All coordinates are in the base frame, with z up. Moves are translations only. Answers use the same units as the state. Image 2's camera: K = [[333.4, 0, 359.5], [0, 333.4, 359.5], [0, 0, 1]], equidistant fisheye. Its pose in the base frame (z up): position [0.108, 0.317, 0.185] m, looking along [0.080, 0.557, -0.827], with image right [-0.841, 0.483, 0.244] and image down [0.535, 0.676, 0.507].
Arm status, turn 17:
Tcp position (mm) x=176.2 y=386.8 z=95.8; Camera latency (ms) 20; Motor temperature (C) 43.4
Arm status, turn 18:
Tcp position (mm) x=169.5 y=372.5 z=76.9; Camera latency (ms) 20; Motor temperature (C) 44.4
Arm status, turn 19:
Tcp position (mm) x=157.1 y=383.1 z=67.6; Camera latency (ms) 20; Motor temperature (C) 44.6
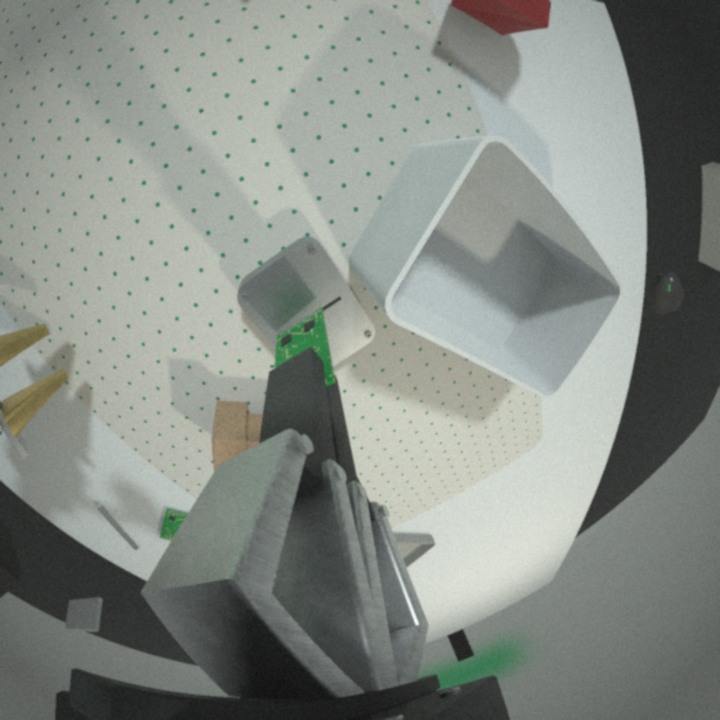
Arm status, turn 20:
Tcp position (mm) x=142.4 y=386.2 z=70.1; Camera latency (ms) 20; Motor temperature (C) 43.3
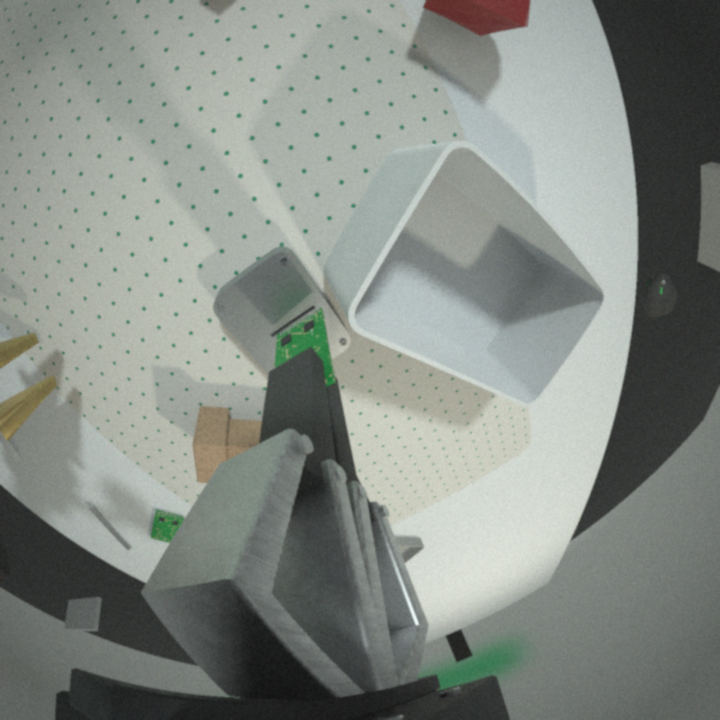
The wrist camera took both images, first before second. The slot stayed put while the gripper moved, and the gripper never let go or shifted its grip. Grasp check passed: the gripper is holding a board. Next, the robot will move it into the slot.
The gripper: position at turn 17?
x=176.2 y=386.8 z=95.8

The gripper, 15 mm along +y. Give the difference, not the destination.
x=0.0 y=15.0 z=0.0

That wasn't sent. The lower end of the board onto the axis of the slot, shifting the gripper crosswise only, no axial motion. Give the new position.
x=146.4 y=386.2 z=70.1
